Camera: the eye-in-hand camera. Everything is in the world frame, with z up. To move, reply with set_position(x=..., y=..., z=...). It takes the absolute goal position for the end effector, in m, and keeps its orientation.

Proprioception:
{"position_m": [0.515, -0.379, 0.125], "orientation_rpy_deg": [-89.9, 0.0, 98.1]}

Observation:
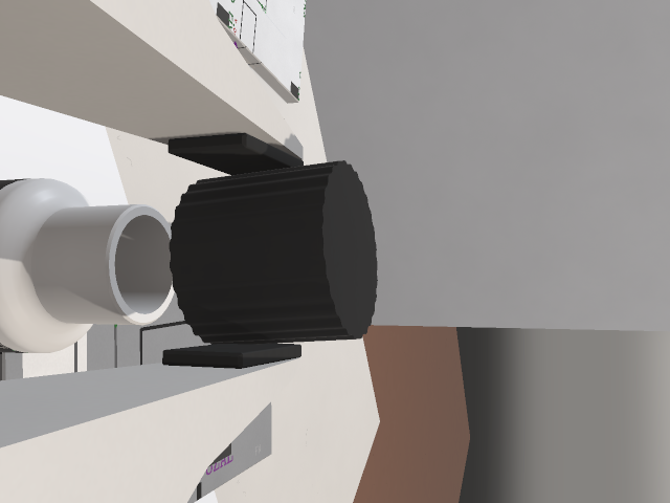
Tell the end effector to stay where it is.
set_position(x=0.515, y=-0.379, z=0.125)
